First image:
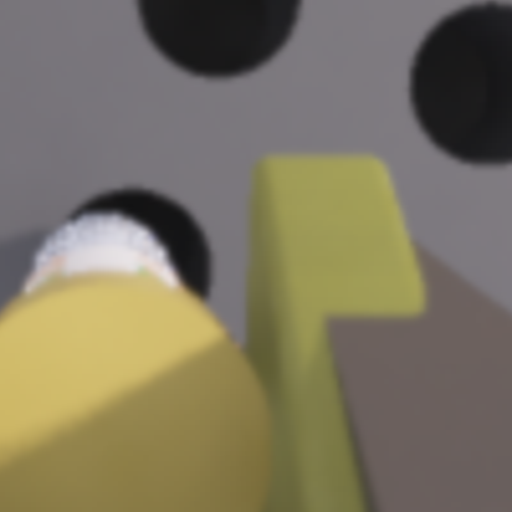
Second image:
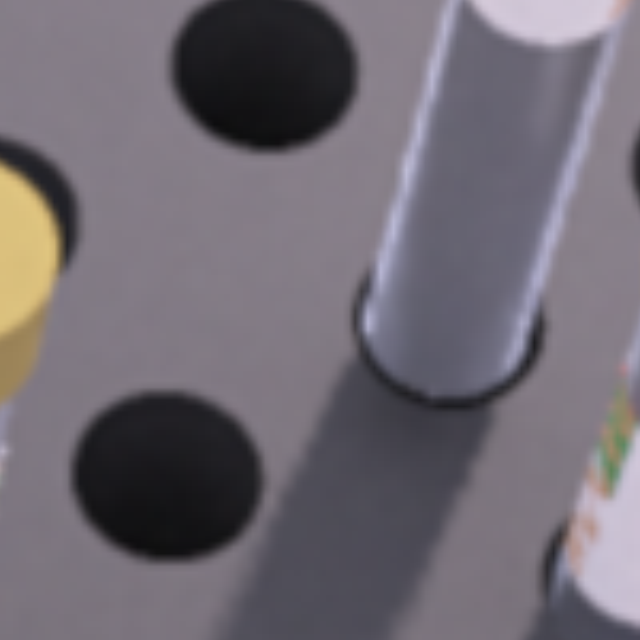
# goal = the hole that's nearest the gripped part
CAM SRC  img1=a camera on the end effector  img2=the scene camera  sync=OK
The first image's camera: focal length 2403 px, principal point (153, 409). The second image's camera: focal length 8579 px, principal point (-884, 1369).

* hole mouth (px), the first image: (131, 269)
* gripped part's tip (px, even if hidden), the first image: (101, 283)
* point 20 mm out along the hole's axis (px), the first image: (134, 289)
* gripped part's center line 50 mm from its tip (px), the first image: (103, 344)
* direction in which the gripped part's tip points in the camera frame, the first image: [-0.02, -0.12, 0.99]
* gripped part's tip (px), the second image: (443, 332)
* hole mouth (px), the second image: (448, 323)
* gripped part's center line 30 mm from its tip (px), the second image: (509, 102)
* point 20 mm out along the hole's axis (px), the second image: (493, 174)
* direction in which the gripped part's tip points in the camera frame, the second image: [0.01, 0.36, 0.93]
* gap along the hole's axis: 3 mm
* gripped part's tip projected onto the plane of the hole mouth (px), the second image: (437, 354)
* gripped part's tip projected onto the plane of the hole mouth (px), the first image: (101, 280)
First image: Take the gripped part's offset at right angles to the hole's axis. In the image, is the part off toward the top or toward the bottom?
Bottom
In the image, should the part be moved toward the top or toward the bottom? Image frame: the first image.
Top
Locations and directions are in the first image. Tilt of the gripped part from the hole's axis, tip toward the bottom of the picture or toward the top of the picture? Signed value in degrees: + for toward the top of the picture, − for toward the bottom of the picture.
0
